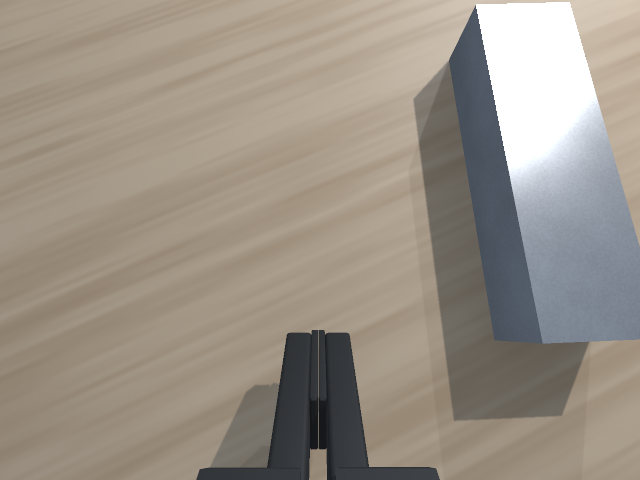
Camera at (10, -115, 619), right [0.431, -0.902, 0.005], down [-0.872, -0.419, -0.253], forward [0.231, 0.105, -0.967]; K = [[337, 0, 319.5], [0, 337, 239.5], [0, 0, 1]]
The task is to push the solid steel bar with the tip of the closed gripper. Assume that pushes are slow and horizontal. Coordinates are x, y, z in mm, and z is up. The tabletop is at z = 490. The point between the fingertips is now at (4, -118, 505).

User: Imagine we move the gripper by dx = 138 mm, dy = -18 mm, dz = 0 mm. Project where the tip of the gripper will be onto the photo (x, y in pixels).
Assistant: (503, 52)

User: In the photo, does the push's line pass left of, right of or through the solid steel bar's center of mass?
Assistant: Left of it

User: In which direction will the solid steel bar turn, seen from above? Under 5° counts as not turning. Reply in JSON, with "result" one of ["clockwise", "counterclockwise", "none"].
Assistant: {"result": "clockwise"}

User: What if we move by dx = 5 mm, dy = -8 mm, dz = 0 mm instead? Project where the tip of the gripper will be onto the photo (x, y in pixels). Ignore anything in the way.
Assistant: (346, 347)

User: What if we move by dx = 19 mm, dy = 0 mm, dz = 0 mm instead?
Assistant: (342, 297)

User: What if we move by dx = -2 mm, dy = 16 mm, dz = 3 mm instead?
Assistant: (270, 334)
